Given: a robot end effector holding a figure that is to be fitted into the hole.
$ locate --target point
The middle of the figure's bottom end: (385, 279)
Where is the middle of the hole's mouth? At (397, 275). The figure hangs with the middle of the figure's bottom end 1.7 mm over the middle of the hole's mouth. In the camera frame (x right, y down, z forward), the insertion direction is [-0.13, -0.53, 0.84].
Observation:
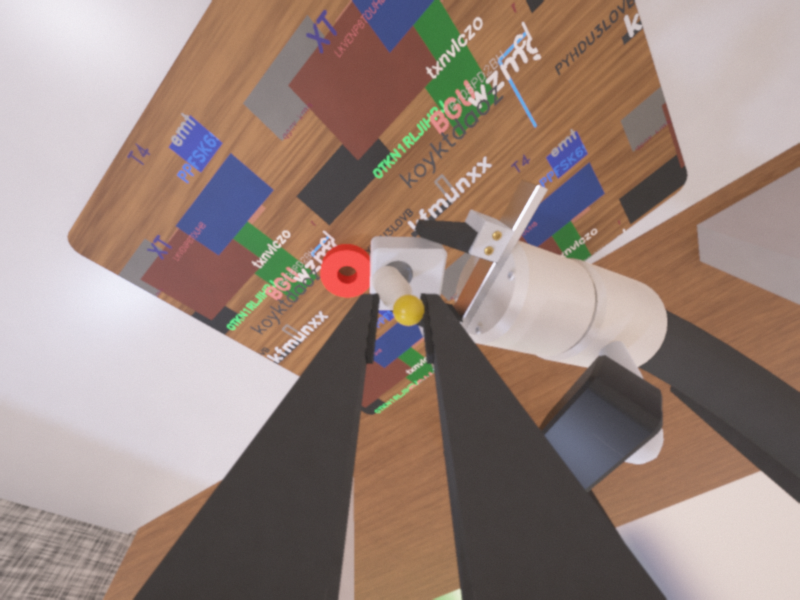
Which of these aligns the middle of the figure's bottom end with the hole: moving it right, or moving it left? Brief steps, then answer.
Leading end at (385, 279), hole at (397, 275)
Gap along the axis ≈ 1.7 mm
Pushed straight in, it lands at (385, 277)
Its miss has a component of 12.3 px left
Scale that way ≈ 2.16 px/mm
Offset = 12.3 / 2.16 = 5.7 mm
=> Right

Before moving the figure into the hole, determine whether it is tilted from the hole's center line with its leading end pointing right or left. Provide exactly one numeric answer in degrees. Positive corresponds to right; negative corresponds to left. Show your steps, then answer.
Leading end at (385, 279)
30 mm back along its center line: (411, 314)
If it were straight, that would be at (392, 316)
The difference has a component of 19.0 px right
At about 2.65 px/mm, that's 19.0 / 2.65 = 7.2 mm
Its back end leans asin(7.2 / 30) = 14° that way, so its leading end points left
=> -14

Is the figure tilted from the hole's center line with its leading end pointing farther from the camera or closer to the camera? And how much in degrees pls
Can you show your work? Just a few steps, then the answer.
Leading end at (385, 279)
30 mm back along its center line: (411, 314)
If it were straight, that would be at (392, 316)
The difference has a component of 3.1 px farther from the camera
At about 2.15 px/mm, that's 3.1 / 2.15 = 1.4 mm
Its back end leans asin(1.4 / 30) = 3° that way, so its leading end points closer to the camera
=> Closer, 3 degrees
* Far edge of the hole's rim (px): (400, 288)
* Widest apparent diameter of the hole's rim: 32 px
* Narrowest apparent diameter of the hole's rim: 28 px
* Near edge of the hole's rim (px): (394, 261)
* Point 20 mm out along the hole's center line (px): (403, 298)
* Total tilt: 14 degrees
